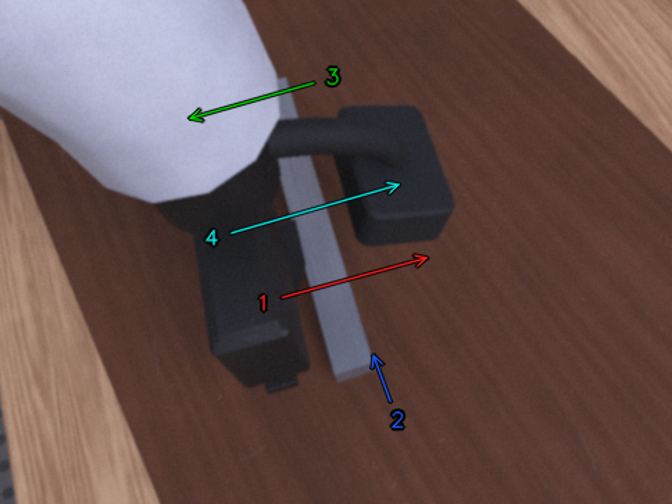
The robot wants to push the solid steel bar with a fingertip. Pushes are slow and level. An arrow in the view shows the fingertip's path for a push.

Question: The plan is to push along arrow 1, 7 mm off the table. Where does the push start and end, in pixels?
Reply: From (281, 297) to (426, 257)

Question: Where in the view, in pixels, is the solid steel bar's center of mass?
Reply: (309, 213)

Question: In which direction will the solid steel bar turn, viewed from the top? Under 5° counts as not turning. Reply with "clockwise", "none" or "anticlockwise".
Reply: anticlockwise
